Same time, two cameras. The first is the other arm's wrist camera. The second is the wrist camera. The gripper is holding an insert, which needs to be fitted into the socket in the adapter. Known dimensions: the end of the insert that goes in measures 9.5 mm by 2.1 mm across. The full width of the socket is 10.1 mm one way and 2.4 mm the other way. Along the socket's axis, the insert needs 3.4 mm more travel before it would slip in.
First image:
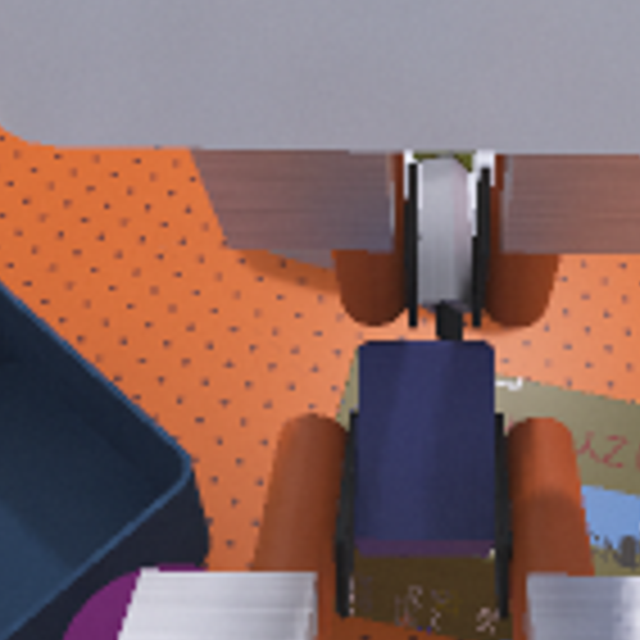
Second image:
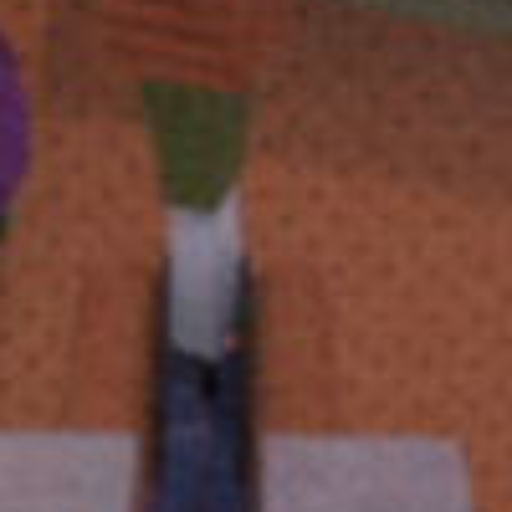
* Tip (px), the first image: [448, 341]
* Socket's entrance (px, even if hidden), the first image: [448, 357]
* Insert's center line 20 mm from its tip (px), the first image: [445, 227]
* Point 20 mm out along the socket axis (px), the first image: [449, 245]
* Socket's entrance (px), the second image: [208, 383]
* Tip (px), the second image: [208, 357]
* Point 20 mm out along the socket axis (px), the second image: [210, 273]
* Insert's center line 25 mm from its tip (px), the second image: [204, 224]
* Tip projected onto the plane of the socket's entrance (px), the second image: [208, 375]
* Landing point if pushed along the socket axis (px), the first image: [448, 360]
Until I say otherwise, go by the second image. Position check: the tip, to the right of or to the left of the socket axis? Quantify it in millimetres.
0.0 mm
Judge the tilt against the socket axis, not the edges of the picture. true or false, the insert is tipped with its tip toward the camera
false
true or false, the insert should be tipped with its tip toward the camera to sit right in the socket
true
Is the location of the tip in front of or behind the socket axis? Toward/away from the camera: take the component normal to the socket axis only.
Behind
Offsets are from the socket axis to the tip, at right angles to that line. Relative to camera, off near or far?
Far
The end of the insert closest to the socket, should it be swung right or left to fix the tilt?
It should be swung left.
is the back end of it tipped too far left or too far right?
left
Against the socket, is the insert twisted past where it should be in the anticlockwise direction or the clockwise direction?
clockwise
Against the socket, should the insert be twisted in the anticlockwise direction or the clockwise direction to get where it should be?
anticlockwise
